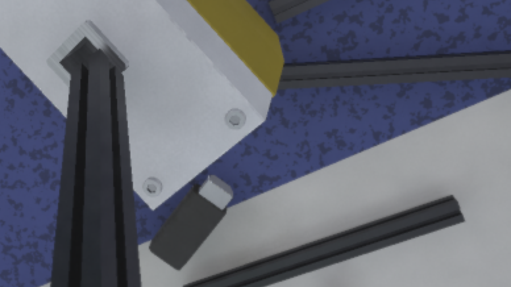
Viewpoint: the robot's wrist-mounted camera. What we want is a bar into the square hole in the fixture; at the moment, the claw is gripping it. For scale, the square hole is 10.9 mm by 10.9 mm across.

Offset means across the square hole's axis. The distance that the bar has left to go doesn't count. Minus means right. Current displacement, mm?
-4.0 mm
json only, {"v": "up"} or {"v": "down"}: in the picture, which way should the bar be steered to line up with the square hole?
{"v": "up"}
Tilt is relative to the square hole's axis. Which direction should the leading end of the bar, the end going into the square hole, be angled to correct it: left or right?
right
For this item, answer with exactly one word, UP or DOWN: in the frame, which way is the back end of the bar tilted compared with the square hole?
DOWN
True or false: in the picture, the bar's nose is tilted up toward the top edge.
True
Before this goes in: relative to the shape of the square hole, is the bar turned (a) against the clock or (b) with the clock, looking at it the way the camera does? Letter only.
b
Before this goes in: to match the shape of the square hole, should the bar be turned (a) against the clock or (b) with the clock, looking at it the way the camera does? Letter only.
a
